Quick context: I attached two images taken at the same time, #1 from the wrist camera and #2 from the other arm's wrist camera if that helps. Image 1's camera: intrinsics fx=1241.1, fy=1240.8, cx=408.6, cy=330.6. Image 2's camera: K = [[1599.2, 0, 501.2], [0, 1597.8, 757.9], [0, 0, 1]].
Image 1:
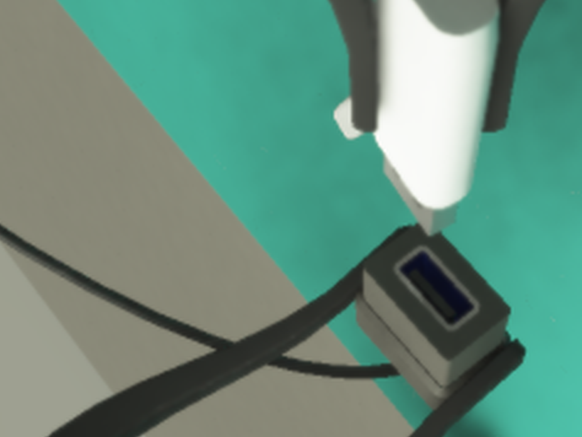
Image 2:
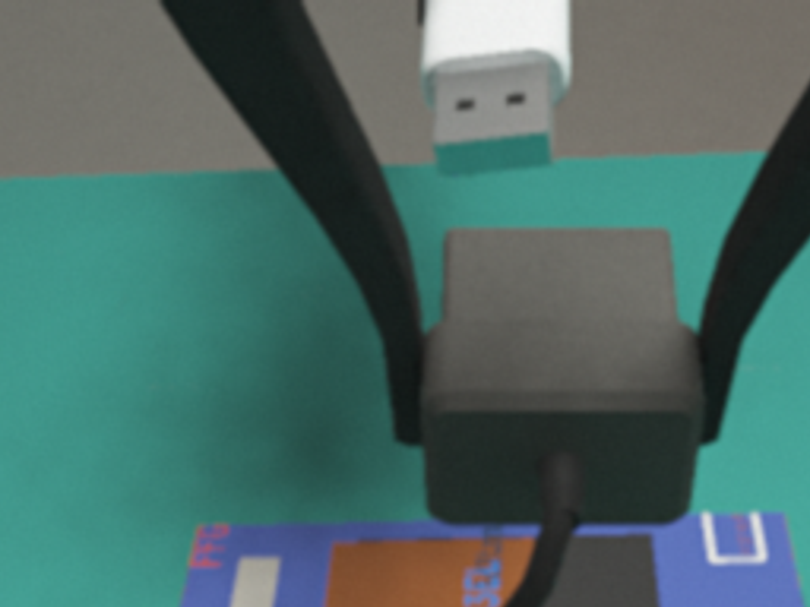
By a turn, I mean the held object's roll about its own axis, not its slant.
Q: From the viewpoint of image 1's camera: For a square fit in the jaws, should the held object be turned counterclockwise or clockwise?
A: Clockwise

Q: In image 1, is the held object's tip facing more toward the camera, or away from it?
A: Away
